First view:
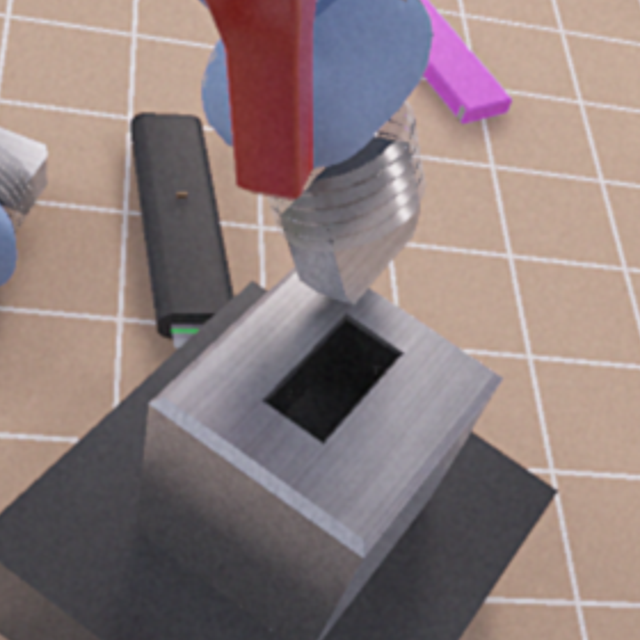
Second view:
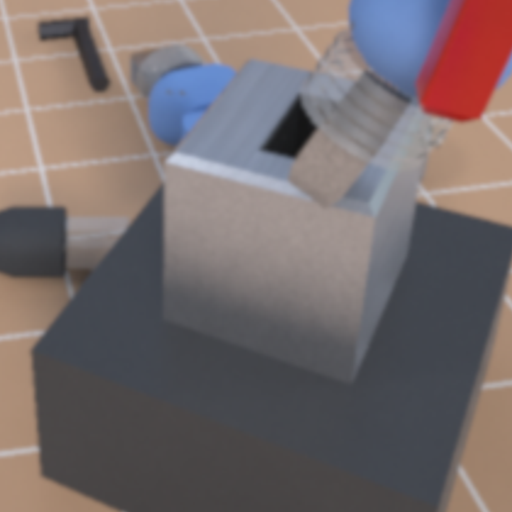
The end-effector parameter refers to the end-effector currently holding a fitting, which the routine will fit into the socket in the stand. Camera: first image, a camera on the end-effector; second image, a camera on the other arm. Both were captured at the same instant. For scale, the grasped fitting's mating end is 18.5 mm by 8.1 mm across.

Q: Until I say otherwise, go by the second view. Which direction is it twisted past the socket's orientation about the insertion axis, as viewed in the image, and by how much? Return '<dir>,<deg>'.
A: clockwise,2
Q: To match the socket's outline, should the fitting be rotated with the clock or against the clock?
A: against
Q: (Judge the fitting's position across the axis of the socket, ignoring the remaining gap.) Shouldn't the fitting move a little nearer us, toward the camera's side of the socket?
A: No
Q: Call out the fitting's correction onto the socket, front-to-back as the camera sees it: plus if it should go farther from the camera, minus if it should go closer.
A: +18 mm
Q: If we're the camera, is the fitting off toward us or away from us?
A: toward us
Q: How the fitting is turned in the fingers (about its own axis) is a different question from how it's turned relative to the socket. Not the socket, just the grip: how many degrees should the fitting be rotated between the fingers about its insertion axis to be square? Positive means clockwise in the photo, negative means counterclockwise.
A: -20°
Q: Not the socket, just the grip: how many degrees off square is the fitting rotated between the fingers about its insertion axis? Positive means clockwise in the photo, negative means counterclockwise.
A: 20°
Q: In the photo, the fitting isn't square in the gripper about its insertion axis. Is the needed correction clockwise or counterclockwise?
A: Counterclockwise
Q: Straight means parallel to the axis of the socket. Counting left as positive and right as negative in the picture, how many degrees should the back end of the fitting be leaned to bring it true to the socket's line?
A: 26°
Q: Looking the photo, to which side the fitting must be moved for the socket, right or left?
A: Left
